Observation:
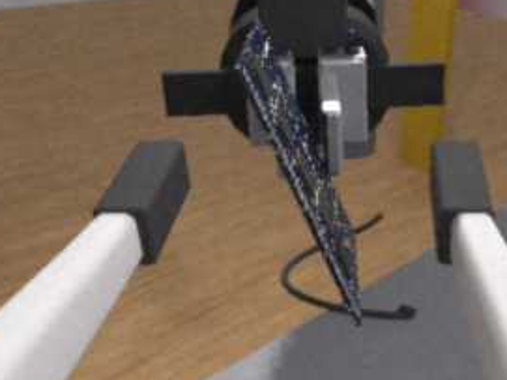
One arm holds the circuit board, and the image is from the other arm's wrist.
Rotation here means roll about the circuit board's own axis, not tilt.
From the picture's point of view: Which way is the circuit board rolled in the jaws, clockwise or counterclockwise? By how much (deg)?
Counterclockwise, 20 deg

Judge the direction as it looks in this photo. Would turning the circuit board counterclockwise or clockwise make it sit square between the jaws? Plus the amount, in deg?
Clockwise, 20 deg

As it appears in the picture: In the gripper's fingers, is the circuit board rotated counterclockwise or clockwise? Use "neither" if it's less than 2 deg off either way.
Counterclockwise

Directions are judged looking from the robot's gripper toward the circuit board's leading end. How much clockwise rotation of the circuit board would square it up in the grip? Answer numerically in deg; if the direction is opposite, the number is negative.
-20
